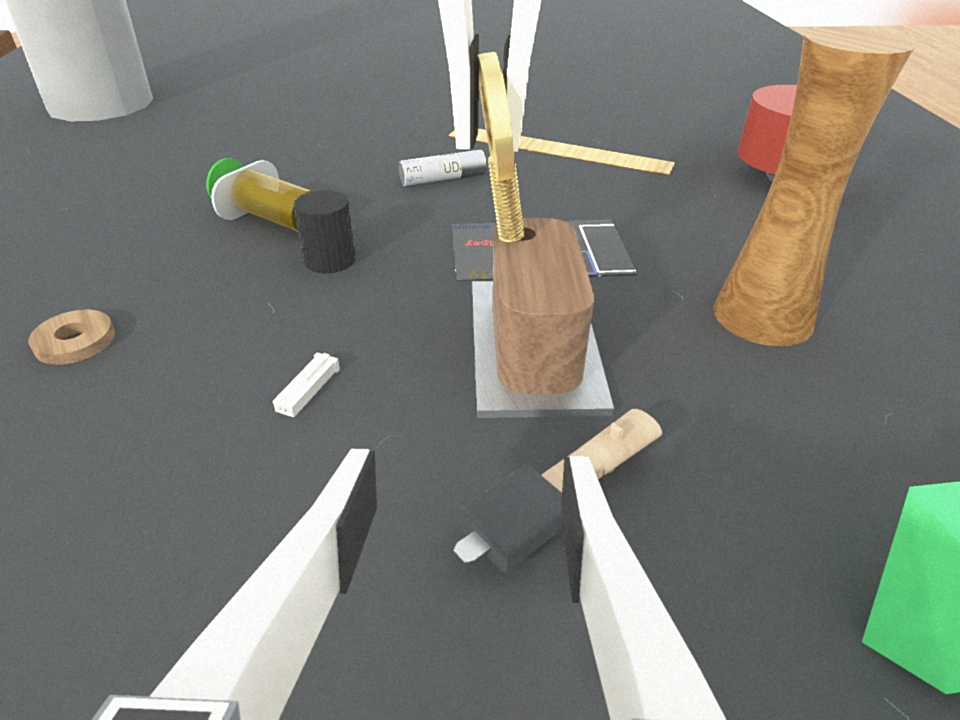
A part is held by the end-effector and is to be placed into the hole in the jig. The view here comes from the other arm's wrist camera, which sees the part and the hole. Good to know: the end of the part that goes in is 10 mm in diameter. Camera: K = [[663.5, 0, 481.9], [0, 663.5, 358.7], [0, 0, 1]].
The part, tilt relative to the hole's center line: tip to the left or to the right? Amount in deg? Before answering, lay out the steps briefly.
Tip at [511, 236]
50 mm back along its center line: [494, 106]
If it were straight, that would be at [517, 107]
The difference has a component of 23.0 px to the left
At about 2.91 px/mm, that's 23.0 / 2.91 = 7.9 mm
Its rear end leans asin(7.9 / 50) = 9° that way, so its tip points to the right
Final answer: 9° right
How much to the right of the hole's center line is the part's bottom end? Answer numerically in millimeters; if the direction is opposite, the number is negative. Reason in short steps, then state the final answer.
Tip at [511, 236], hole at [521, 233]
Gap along the axis ≈ 1.1 mm
Pushed straight in, it lands at [511, 239]
Its miss has a component of 10.1 px to the left
Scale that way ≈ 2.54 px/mm
Offset = 10.1 / 2.54 = 4.0 mm
Final answer: -4.0
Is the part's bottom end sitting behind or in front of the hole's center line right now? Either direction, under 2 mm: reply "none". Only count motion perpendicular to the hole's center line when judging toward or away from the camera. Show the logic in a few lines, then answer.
Tip at [511, 236], hole at [521, 233]
Gap along the axis ≈ 1.1 mm
Pushed straight in, it lands at [511, 239]
Its miss has a component of 5.9 px toward the viewer
Scale that way ≈ 1.25 px/mm
Offset = 5.9 / 1.25 = 4.7 mm
Final answer: In front
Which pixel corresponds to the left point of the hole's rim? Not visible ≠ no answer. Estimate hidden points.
[508, 233]
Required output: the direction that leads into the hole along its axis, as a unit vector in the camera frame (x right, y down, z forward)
[-0.01, 0.77, 0.64]
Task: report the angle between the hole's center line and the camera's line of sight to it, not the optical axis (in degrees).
61
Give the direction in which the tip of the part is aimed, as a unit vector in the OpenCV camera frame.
[0.15, 0.79, 0.60]
